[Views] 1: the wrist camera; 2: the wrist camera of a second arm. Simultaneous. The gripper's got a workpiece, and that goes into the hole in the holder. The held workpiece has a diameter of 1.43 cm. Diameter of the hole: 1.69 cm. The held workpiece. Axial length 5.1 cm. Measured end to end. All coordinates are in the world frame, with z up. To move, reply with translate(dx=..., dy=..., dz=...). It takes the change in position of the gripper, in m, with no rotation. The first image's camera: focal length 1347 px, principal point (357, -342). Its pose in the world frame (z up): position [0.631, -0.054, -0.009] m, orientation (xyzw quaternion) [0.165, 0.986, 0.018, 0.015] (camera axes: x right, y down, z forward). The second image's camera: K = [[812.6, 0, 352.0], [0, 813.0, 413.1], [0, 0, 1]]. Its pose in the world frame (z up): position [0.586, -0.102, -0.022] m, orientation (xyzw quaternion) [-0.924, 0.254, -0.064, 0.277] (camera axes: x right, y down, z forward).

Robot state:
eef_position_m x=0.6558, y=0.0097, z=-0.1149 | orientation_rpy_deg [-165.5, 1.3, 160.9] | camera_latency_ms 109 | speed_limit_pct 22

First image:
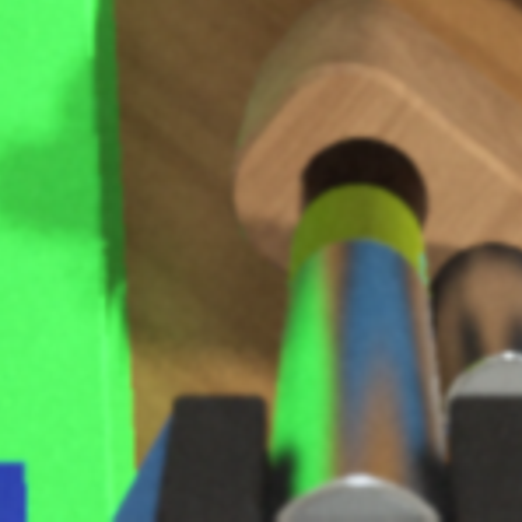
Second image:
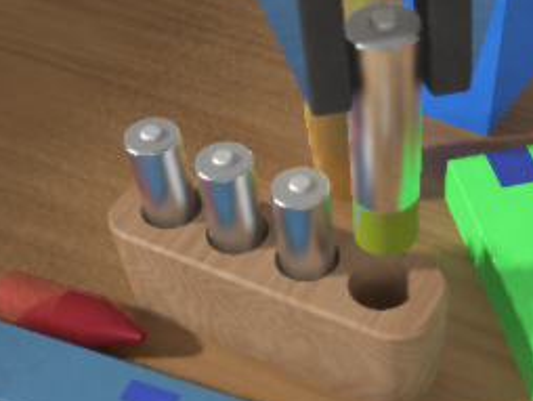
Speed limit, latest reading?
22%
